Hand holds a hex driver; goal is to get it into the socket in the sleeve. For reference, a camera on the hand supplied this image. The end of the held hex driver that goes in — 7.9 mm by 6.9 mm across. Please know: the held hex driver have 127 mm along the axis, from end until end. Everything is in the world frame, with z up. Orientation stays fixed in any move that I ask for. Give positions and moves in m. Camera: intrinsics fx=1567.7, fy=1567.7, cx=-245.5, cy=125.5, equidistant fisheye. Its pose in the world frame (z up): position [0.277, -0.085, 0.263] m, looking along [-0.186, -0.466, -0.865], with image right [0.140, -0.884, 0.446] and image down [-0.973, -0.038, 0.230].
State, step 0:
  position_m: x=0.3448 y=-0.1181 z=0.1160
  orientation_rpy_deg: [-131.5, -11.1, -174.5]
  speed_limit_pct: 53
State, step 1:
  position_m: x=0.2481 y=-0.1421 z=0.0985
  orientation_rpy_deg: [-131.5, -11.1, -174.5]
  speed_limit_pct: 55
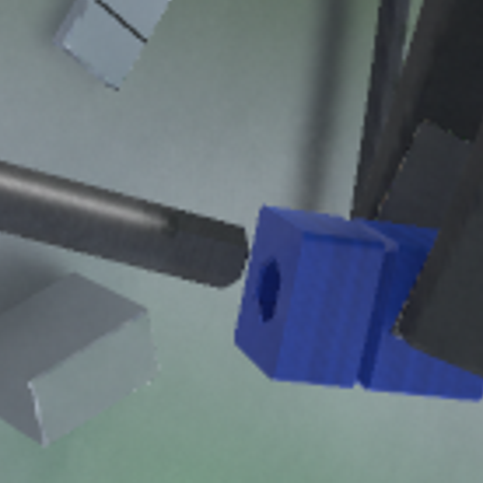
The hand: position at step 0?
x=0.3448 y=-0.1181 z=0.1160
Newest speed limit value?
55%
